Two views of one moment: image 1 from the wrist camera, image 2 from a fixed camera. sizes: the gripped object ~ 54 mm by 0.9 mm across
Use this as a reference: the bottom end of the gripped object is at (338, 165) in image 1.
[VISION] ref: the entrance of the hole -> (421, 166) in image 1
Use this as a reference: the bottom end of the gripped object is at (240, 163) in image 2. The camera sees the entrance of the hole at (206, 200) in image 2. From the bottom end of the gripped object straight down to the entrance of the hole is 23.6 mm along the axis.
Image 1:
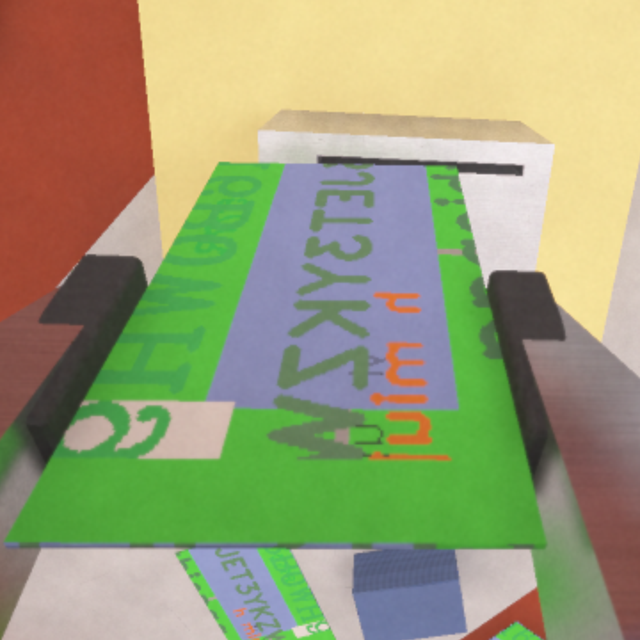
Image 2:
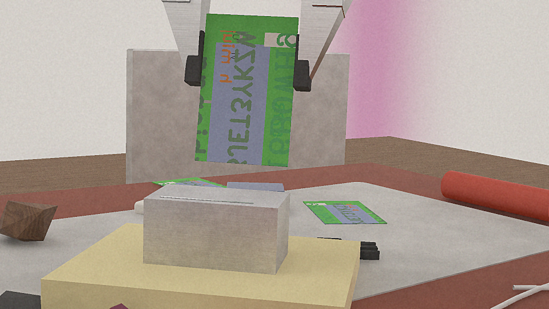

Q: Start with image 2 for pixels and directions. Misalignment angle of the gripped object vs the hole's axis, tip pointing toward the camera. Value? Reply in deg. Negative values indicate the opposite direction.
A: +12

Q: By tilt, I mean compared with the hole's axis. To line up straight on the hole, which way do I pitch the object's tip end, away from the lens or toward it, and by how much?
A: Away from the lens, 12°

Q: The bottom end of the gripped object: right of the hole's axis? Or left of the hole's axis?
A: Right

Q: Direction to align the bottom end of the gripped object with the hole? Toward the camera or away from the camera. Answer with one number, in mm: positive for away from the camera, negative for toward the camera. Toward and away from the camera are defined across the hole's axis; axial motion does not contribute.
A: +10

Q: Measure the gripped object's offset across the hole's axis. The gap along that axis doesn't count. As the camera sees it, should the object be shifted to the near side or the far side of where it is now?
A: the far side

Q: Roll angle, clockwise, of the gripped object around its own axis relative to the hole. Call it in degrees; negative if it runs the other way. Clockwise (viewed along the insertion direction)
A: -2

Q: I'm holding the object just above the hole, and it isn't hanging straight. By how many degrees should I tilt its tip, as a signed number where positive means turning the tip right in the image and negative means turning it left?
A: 3°

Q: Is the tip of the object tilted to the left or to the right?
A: The tip is tilted to the left.

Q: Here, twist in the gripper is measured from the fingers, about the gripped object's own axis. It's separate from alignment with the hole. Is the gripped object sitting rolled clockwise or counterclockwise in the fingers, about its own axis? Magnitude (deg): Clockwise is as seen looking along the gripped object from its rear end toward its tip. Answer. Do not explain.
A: Counterclockwise, 2°
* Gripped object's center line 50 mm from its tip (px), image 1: (315, 310)
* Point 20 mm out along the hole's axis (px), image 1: (427, 186)
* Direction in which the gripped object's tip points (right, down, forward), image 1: [-0.01, -0.55, 0.84]
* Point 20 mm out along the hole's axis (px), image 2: (207, 166)
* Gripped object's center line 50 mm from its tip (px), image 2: (247, 77)
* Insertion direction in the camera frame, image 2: [-0.04, 0.99, 0.15]
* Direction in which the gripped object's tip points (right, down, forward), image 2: [-0.07, 1.00, -0.06]
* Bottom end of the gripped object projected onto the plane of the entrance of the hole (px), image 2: (239, 204)
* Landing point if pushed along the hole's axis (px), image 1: (343, 144)
